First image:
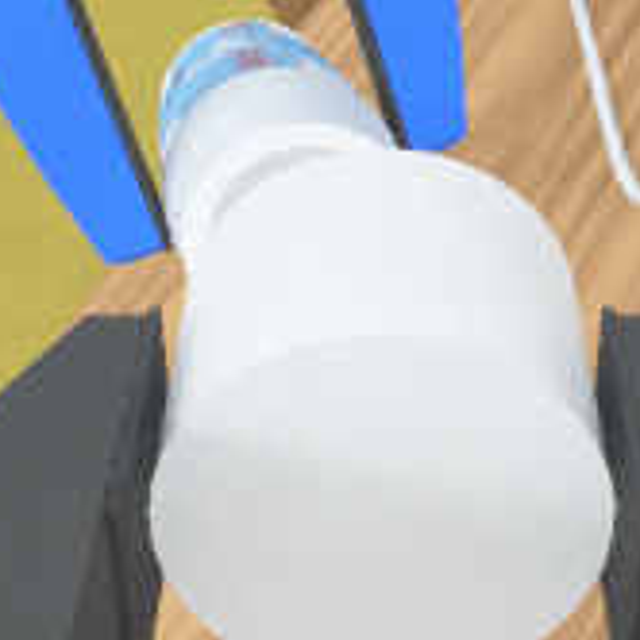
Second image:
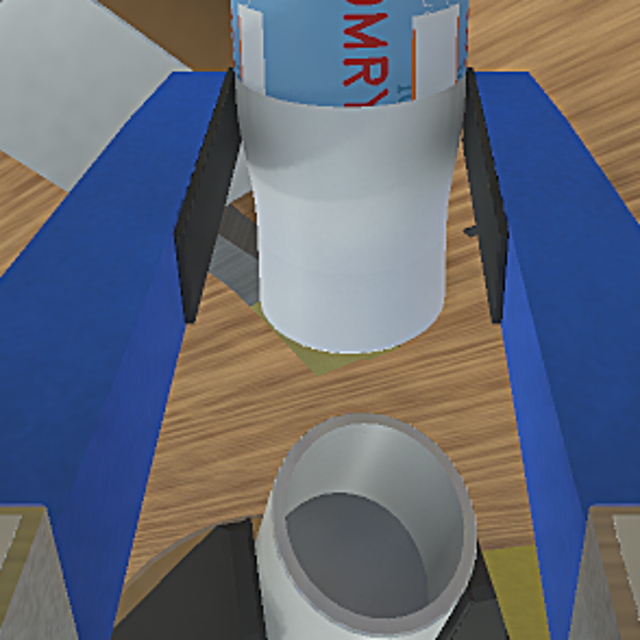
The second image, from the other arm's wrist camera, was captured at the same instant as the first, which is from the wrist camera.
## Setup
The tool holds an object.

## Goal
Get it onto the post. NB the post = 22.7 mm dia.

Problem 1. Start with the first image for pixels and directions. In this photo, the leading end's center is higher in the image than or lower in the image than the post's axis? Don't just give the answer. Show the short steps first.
Leading end at [381, 317], post at [307, 245]
Gap along the axis ≈ 32.4 mm
Pushed straight on, it lands at [333, 225]
Its miss has a component of 19.6 px up in the image
Scale that way ≈ 10.62 px/mm
Offset = 19.6 / 10.62 = 1.8 mm
Answer: higher
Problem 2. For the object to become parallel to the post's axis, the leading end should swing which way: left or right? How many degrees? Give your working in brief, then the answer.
Leading end at [381, 317]
20 mm back along its center line: [381, 502]
If it were straight, that would be at [427, 404]
The difference has a component of 42.5 px left
At about 16.3 px/mm, that's 42.5 / 16.3 = 2.6 mm
Its back end leans asin(2.6 / 20) = 7° that way, so its leading end points right
Answer: 7 deg left
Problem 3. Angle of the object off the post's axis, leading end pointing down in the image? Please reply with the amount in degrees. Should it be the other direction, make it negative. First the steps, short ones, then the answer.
Leading end at [381, 317]
20 mm back along its center line: [381, 502]
If it were straight, that would be at [427, 404]
The difference has a component of 103.0 px down in the image
At about 15.59 px/mm, that's 103.0 / 15.59 = 6.6 mm
Its back end leans asin(6.6 / 20) = 19° that way, so its leading end points up in the image
Answer: -19
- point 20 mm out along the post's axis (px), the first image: [331, 300]
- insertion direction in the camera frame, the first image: [-0.14, -0.22, 0.97]
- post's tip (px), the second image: [352, 294]
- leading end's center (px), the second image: [375, 512]
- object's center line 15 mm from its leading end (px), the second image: [351, 567]
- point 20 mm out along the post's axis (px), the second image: [354, 428]
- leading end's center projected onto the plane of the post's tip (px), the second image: [375, 299]
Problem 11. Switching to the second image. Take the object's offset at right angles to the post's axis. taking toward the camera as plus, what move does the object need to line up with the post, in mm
-1.0 mm
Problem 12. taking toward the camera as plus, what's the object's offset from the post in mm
+1.0 mm
